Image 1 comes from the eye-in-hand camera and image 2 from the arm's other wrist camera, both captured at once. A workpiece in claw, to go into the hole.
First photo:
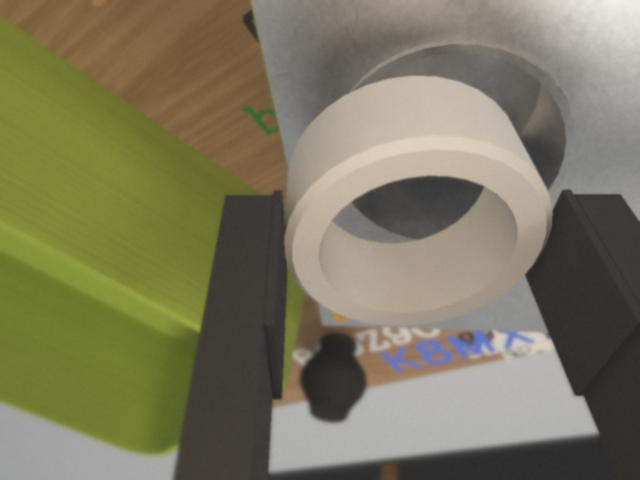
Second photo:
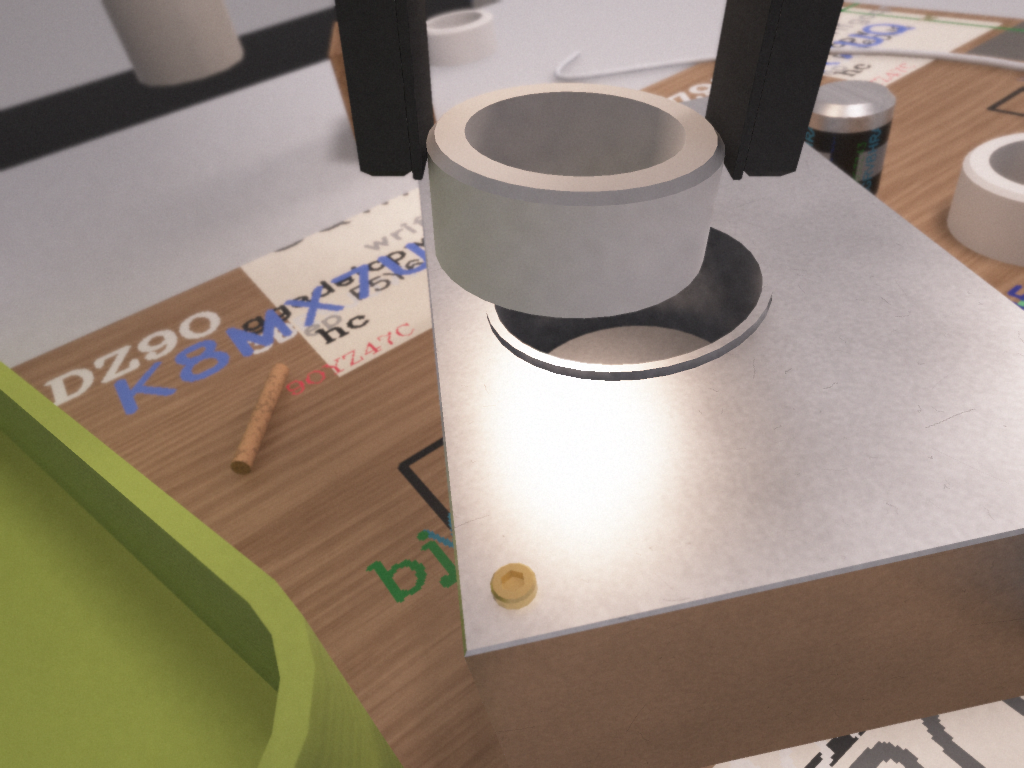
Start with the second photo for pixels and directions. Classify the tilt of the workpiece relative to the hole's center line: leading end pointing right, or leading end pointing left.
Left
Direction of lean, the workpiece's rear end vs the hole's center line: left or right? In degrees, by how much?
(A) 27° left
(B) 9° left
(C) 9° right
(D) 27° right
C
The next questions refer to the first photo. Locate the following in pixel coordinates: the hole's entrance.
[444, 162]
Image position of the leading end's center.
[401, 184]
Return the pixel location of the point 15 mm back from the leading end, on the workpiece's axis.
[415, 251]
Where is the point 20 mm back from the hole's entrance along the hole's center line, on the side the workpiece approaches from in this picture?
[450, 244]
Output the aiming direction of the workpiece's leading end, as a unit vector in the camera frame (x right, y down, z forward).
[-0.02, -0.72, 0.69]
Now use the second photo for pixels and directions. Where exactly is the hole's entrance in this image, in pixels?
[623, 280]
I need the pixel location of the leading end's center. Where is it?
[567, 240]
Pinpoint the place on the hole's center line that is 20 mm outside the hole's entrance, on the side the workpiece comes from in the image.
[615, 145]
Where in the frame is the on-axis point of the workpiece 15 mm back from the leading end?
[574, 132]
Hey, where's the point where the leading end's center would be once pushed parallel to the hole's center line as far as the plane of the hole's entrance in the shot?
[573, 286]
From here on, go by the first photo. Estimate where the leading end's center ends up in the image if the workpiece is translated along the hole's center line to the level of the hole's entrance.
[402, 157]
